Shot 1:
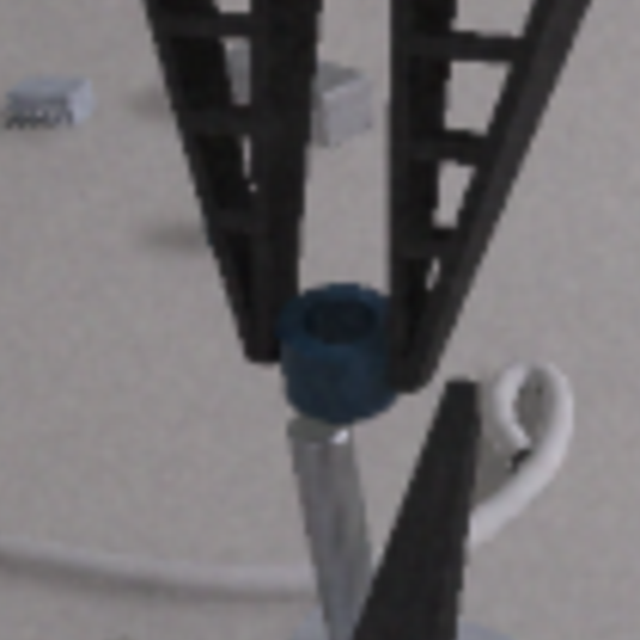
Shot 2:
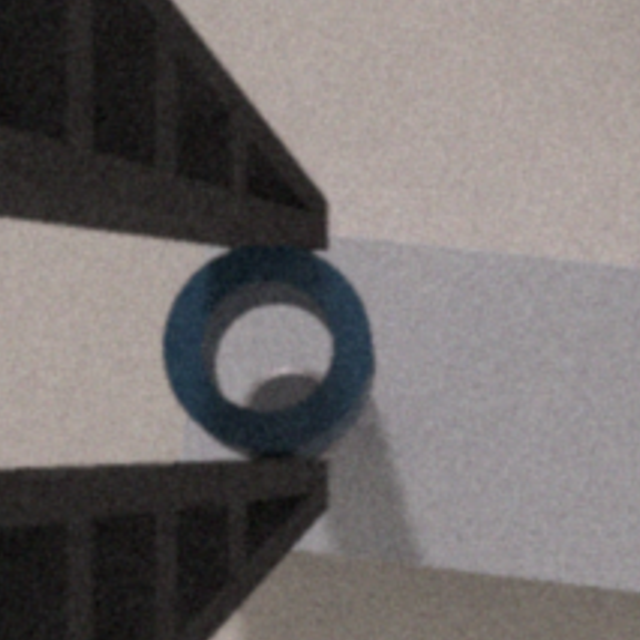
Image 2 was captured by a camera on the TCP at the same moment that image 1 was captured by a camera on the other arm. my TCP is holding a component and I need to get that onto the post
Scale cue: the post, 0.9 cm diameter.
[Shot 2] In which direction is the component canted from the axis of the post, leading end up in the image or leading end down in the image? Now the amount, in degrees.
Down, 6 degrees
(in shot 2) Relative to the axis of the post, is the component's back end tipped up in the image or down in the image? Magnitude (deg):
Up, 6 degrees
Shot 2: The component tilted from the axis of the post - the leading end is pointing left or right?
Left
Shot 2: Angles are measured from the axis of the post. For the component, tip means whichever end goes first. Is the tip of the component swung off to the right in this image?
No.
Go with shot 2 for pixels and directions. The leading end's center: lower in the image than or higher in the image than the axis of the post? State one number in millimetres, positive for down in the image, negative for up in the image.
-4.4
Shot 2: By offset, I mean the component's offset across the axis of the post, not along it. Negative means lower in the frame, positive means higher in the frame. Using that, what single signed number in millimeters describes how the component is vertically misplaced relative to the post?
+4.4 mm
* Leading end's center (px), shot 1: (342, 385)
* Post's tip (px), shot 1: (318, 423)
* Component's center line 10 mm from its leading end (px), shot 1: (339, 324)
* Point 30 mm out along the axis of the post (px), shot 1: (287, 229)
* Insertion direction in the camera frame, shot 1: [0.03, 0.86, 0.51]
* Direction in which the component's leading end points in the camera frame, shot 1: [-0.06, 0.82, 0.57]
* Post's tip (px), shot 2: (291, 419)
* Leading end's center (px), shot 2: (277, 364)
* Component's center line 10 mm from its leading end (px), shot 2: (267, 347)
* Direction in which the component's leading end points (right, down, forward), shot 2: [0.08, 0.11, 0.99]
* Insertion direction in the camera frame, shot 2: [0.12, 0.00, 0.99]
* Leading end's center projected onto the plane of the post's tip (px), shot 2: (286, 367)
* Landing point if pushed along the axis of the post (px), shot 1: (349, 427)
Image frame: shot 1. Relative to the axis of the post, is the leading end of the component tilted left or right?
Left
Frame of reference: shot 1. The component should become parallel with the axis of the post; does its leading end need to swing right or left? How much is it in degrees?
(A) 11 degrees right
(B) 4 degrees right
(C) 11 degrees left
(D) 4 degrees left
B
